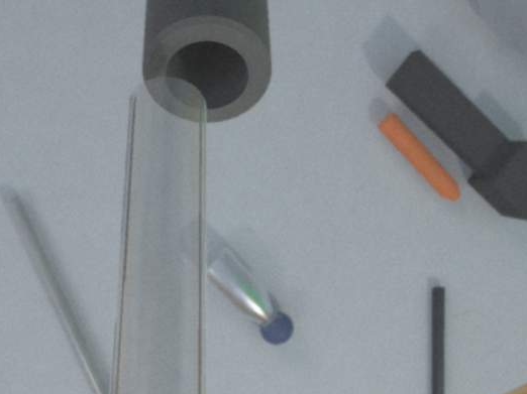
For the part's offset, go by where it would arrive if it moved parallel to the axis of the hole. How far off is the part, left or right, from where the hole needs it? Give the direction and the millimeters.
3.1 mm left
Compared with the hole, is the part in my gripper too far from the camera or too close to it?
It's too close to the camera.
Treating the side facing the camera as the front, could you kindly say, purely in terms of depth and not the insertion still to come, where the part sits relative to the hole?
In front of it
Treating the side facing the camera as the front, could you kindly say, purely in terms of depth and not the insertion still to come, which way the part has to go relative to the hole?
Toward the back
